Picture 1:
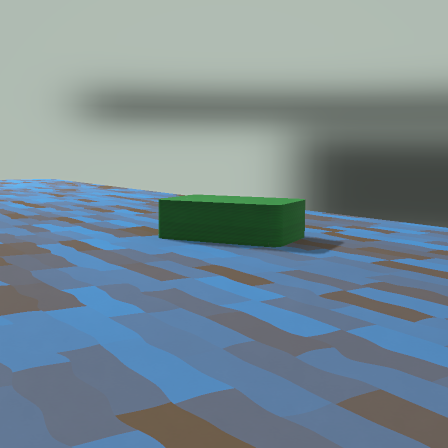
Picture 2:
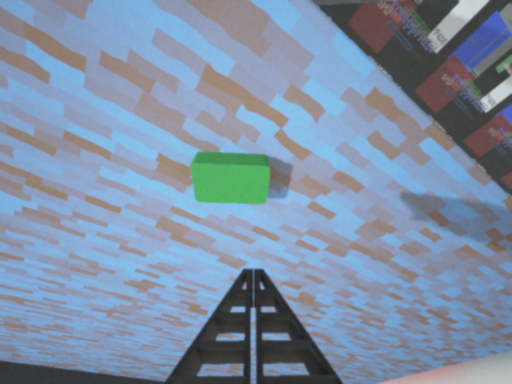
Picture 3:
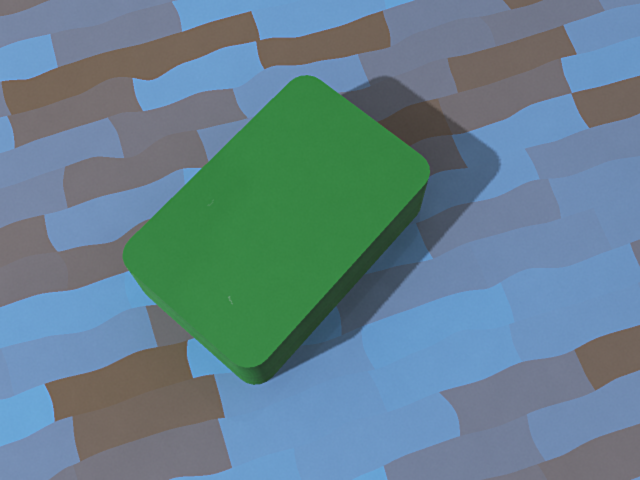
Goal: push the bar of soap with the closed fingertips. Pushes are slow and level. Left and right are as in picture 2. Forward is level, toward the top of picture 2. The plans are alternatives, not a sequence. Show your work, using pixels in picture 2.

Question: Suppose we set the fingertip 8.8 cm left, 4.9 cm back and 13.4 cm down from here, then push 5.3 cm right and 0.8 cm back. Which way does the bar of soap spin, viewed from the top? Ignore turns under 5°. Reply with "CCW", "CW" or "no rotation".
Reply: Center of mass: [231, 178]
Path: [172, 186] to [222, 191]
Looking along the push, its line passes 1.8 cm right of the center of mass.
Pushing on the right turns it counterclockwise.
Answer: CCW

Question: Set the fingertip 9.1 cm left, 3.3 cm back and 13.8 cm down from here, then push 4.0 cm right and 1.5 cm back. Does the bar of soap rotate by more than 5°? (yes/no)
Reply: Center of mass: [231, 178]
Path: [166, 171] to [206, 182]
Looking along the push, its line passes 1.7 cm right of the center of mass.
Pushing on the right turns it counterclockwise.
Answer: yes

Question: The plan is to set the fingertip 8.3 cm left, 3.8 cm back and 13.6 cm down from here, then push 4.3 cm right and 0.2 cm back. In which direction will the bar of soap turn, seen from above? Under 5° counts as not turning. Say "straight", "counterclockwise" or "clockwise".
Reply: Center of mass: [231, 178]
Path: [175, 176] to [216, 177]
Looking along the push, its line passes 0.1 cm right of the center of mass.
That leaves almost no lever to turn it.
Answer: straight

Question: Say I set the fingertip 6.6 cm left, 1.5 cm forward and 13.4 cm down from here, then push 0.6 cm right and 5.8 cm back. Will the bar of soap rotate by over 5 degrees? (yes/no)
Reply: Center of mass: [231, 178]
Path: [179, 129] to [197, 180]
Looking along the push, its line passes 3.7 cm right of the center of mass.
Pushing on the right turns it counterclockwise.
Answer: yes

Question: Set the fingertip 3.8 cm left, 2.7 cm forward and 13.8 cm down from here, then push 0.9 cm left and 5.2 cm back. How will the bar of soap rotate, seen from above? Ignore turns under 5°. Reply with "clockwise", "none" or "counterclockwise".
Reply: Center of mass: [231, 178]
Path: [209, 114] to [207, 164]
Looking along the push, its line passes 2.6 cm right of the center of mass.
Pushing on the right turns it counterclockwise.
Answer: counterclockwise

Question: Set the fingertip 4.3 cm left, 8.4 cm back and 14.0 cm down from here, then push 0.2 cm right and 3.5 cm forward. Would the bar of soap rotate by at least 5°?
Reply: Center of mass: [231, 178]
Path: [217, 205] to [216, 181]
Looking along the push, its line passes 1.8 cm left of the center of mass.
Pushing on the left turns it clockwise.
Answer: Yes

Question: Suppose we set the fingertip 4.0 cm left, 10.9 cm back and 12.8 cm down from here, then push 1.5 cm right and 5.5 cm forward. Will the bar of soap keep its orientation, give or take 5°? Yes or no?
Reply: Center of mass: [231, 178]
Path: [221, 226] to [230, 192]
Looking along the push, its line passes 0.2 cm right of the center of mass.
That leaves almost no lever to turn it.
Answer: Yes

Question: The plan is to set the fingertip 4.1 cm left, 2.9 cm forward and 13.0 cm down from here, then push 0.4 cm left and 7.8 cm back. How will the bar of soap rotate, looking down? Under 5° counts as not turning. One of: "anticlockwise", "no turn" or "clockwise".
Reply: Center of mass: [231, 178]
Path: [204, 115] to [211, 187]
Looking along the push, its line passes 2.2 cm right of the center of mass.
Pushing on the right turns it counterclockwise.
Answer: anticlockwise
